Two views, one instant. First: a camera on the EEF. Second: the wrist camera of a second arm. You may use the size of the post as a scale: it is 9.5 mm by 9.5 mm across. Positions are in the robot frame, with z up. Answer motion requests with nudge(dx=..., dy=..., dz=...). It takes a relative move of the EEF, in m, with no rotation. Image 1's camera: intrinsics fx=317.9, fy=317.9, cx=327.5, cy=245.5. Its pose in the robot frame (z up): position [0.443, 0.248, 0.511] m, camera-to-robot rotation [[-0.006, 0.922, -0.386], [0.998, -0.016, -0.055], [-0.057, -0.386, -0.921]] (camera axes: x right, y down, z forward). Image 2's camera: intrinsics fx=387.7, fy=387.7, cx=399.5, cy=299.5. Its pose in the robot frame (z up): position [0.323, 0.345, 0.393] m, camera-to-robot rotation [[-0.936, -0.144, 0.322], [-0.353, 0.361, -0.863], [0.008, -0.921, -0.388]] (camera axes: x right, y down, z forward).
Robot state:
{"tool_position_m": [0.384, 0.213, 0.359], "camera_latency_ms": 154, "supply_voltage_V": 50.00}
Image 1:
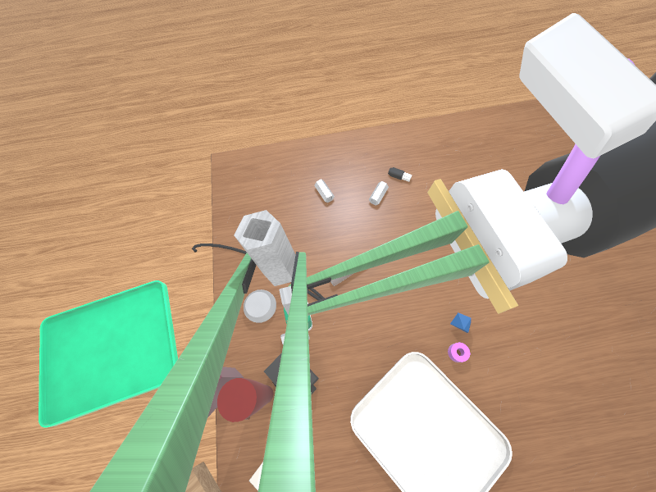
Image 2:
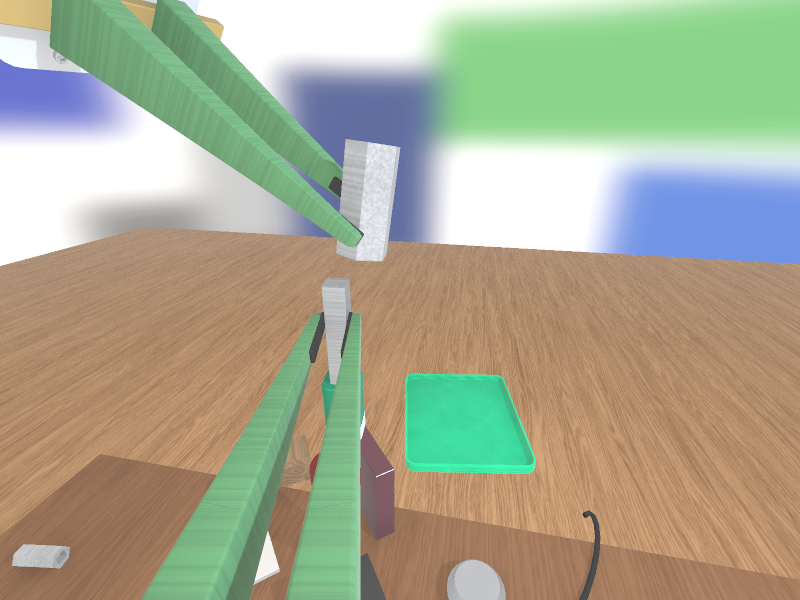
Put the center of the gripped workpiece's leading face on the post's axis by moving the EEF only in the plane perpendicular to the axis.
nudge(dx=0.011, dy=0.003, dz=0.000)
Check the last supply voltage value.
50.00 V
